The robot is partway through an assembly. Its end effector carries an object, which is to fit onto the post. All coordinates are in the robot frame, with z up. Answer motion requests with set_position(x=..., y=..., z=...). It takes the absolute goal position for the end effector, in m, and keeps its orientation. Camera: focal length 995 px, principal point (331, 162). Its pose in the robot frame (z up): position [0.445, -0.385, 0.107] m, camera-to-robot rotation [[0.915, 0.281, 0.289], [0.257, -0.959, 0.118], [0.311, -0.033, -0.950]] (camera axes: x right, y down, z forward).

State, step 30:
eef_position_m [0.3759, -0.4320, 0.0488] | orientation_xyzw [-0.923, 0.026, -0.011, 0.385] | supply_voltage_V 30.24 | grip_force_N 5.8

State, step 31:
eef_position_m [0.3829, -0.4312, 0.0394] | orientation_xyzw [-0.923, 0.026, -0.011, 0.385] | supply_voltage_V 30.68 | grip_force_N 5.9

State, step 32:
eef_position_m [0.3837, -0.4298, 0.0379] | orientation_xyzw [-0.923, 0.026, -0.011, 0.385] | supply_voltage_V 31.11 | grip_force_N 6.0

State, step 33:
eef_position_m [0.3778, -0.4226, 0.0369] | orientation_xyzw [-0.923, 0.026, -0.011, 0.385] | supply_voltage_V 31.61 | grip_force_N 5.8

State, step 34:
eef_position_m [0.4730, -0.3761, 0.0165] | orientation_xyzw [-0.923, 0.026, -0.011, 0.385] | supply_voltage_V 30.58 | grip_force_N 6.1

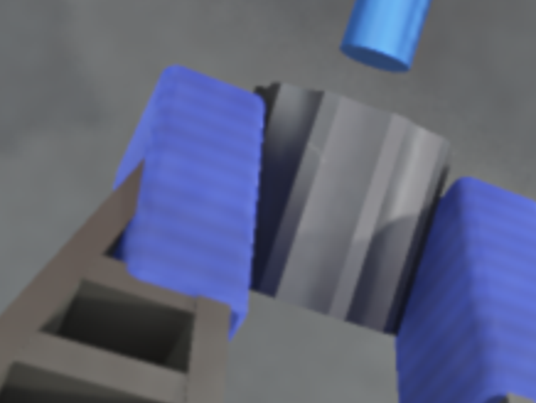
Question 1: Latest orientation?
[-0.923, 0.026, -0.011, 0.385]
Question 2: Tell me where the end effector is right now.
[0.4730, -0.3761, 0.0165]
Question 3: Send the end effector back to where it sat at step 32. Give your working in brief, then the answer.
Now at [0.4730, -0.3761, 0.0165]
Move by [-0.0893, -0.0537, 0.0214]
x: 0.4730 - 0.0893 = 0.3837
y: -0.3761 - 0.0537 = -0.4298
z: 0.0165 + 0.0214 = 0.0379
Answer: set_position(x=0.3837, y=-0.4298, z=0.0379)
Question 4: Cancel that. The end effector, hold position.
set_position(x=0.4730, y=-0.3761, z=0.0165)
